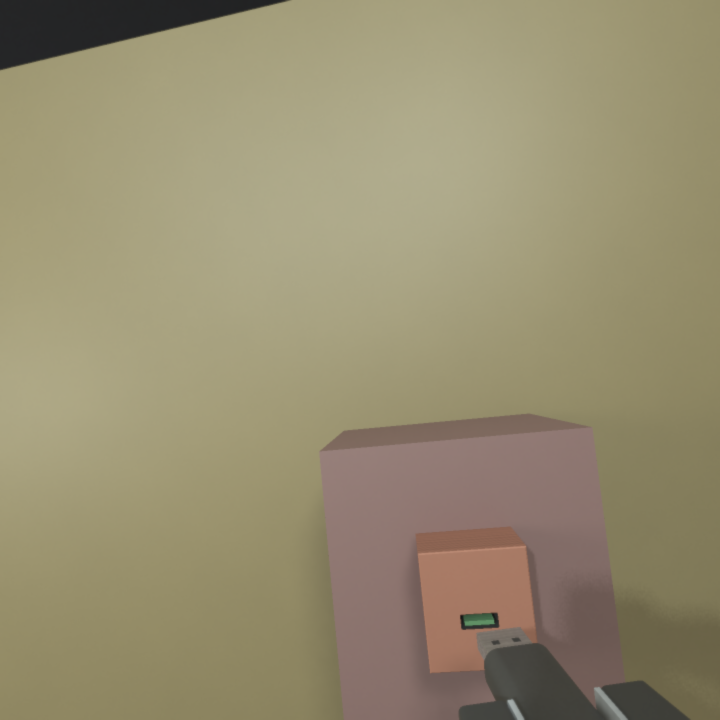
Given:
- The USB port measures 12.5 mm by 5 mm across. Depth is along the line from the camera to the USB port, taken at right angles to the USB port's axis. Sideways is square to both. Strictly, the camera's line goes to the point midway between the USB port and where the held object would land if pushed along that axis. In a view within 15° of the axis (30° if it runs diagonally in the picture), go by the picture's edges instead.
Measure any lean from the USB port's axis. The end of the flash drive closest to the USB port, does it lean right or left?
It leans left.

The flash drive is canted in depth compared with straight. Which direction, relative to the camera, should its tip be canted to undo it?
Away from the camera

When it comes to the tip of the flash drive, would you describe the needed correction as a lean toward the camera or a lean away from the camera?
Away

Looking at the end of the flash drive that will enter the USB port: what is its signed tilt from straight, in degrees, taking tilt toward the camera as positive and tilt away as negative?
3°

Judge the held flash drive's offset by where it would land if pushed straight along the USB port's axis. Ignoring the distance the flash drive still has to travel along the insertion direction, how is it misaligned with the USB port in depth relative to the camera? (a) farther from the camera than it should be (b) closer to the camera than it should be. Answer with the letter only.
b

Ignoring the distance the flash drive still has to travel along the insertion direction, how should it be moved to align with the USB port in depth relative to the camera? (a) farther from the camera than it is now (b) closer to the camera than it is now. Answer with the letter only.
a
